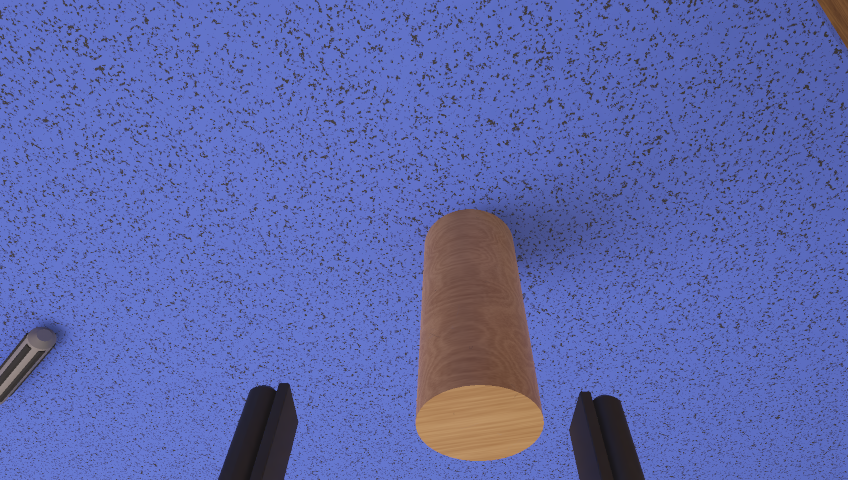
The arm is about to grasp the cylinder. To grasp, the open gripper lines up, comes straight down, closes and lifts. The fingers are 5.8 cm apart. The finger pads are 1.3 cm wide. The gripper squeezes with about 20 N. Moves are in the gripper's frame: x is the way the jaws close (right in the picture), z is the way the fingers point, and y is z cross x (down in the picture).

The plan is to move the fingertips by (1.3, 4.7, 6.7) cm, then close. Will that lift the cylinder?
Yes

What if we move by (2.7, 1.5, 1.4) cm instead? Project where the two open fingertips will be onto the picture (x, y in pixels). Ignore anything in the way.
(424, 396) and (662, 402)

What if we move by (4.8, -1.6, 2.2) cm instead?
(523, 277) and (788, 283)

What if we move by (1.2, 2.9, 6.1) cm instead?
(385, 302) and (560, 306)

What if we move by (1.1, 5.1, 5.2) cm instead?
(381, 366) and (550, 371)

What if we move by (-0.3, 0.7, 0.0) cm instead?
(283, 421) and (552, 429)

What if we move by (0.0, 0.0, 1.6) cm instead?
(310, 344) and (560, 350)

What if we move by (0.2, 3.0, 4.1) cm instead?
(344, 349) and (535, 354)
